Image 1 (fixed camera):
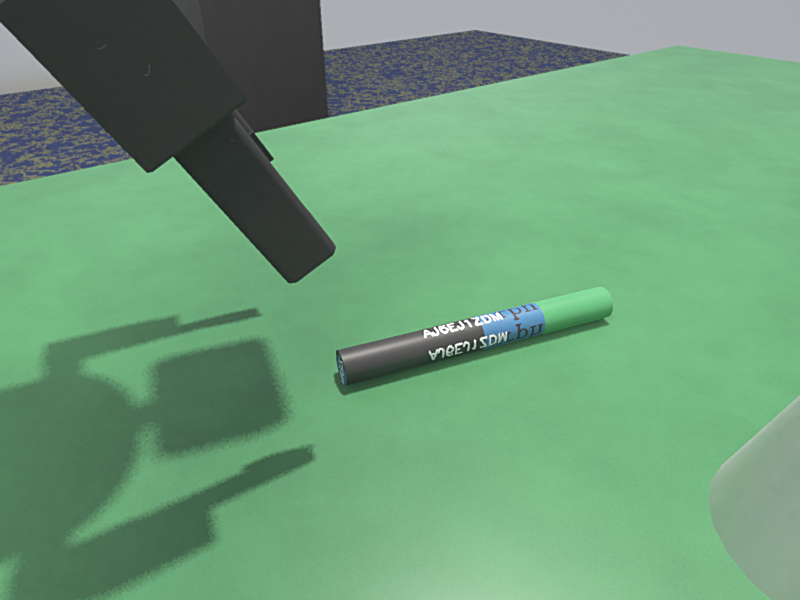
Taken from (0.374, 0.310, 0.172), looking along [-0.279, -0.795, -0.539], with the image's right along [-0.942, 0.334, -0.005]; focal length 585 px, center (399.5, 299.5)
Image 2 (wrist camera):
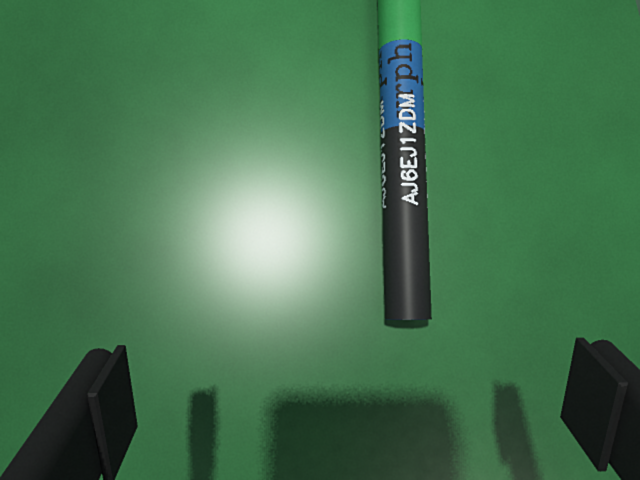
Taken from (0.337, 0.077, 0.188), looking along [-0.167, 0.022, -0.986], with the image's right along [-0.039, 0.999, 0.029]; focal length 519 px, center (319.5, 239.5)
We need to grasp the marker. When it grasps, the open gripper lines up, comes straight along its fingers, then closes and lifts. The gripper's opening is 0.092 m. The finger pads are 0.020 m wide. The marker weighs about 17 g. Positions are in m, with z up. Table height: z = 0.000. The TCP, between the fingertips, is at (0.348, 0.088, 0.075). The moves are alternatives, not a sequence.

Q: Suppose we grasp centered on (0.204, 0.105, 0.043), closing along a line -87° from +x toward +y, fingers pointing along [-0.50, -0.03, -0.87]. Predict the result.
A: The fingers miss it, and close on air.

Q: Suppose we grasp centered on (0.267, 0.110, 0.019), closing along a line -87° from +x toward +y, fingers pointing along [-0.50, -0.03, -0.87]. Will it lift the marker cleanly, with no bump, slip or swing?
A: No

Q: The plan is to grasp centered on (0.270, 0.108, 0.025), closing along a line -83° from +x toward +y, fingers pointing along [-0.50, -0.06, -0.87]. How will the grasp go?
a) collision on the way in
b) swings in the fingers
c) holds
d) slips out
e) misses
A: e

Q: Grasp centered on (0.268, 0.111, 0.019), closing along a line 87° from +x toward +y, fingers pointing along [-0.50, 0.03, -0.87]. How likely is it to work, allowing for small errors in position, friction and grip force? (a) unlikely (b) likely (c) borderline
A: a
